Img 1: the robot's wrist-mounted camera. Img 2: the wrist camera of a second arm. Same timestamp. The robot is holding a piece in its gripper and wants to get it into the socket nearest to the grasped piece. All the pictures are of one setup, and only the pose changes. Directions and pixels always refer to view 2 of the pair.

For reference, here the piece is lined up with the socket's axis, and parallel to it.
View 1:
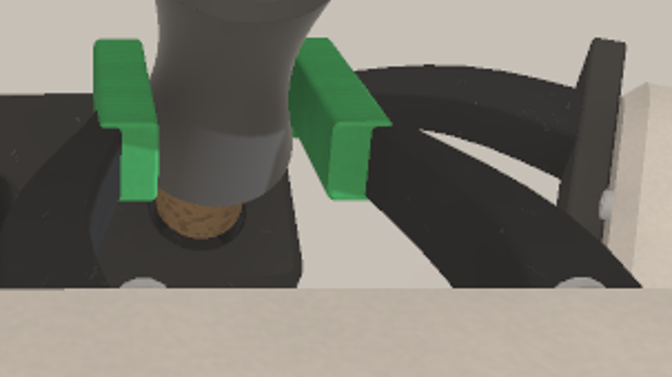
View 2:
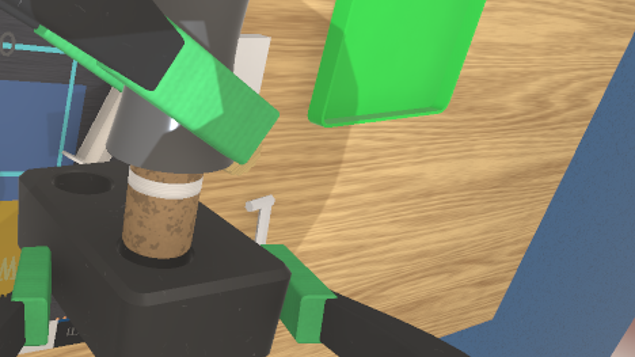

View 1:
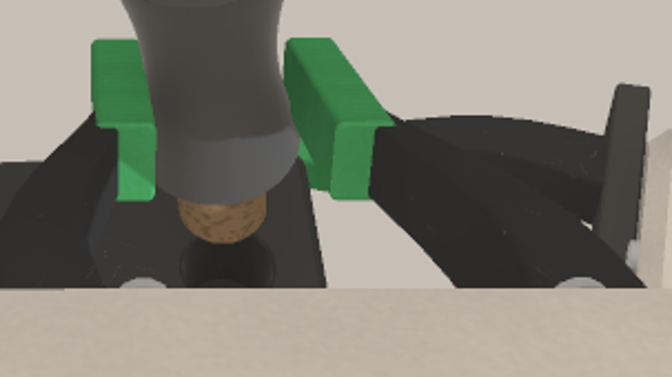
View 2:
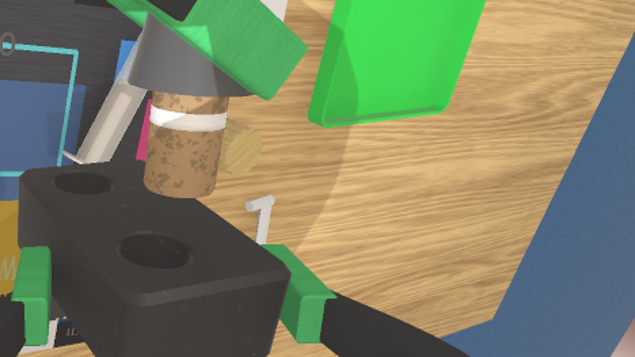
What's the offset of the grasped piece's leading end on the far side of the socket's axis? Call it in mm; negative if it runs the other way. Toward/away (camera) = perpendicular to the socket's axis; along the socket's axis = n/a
+3.3
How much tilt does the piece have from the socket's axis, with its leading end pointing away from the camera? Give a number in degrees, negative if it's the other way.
-5
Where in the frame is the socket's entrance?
[155, 248]

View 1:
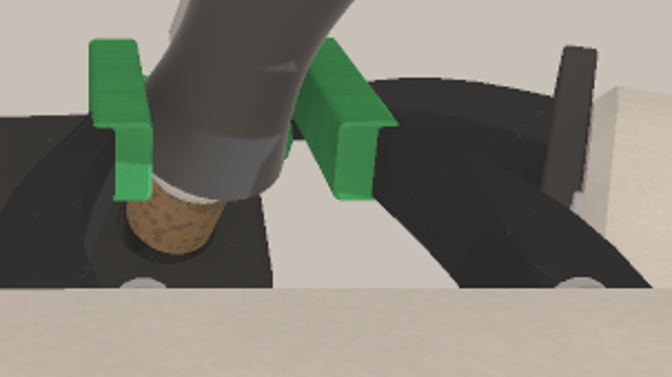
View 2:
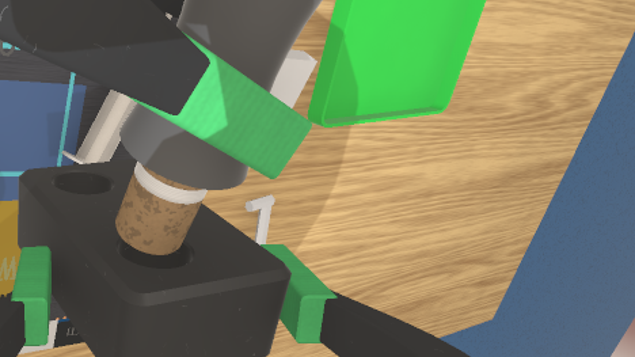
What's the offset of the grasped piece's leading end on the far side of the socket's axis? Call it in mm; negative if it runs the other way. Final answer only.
-1.4
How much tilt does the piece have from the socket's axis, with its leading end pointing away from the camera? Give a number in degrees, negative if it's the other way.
+9
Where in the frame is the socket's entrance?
[155, 248]
